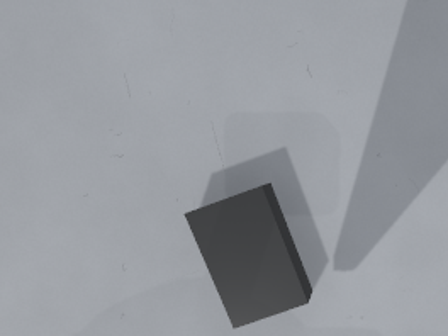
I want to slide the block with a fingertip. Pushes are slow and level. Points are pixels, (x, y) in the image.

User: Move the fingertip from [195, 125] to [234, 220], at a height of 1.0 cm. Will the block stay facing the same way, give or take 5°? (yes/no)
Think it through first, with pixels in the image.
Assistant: In the image, it goes mostly down.
The center of mass is at [252, 254].
The push's line passes through the center of mass.
Pushing down, through the center of mass, slides it with almost no turn.
Answer: yes
